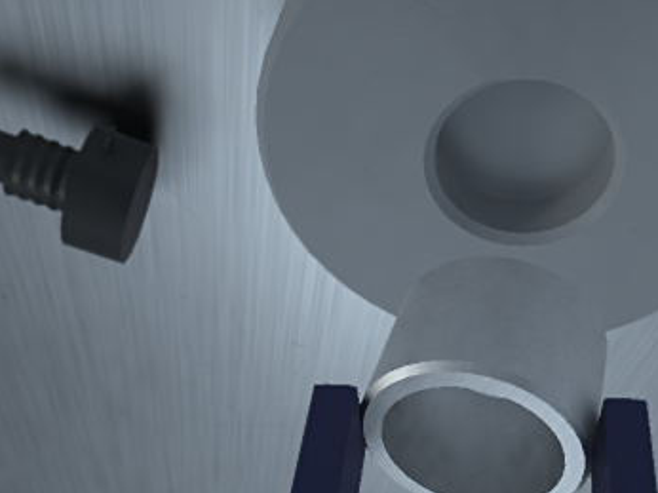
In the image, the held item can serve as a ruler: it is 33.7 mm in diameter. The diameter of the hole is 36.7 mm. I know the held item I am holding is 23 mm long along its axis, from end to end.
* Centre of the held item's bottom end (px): (501, 342)
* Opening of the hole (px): (524, 169)
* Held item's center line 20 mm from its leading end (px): (475, 437)
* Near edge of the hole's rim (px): (526, 85)
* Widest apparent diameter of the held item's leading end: 211 px
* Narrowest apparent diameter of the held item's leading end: 151 px
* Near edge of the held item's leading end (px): (503, 257)
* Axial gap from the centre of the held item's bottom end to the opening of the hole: 48.7 mm
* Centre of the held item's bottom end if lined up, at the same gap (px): (522, 357)
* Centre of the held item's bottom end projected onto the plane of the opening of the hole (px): (507, 153)
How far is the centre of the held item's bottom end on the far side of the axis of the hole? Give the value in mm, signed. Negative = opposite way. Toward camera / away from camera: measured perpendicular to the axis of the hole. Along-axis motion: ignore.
-3.7
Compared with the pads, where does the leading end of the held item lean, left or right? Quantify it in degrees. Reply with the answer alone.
Right, 9.5 deg
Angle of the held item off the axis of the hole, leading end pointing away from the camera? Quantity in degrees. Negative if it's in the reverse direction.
6.0
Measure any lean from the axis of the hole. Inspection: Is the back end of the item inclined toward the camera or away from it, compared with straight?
The back end is inclined 6.0° toward the camera.
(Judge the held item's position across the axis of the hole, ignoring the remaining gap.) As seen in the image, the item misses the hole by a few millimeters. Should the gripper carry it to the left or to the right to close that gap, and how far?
To the right, 3.4 mm
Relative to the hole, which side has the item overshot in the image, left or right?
Left
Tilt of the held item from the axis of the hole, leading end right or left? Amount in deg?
Right, 9.2 deg
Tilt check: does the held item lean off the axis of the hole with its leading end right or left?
Right
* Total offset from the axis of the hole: 5.0 mm
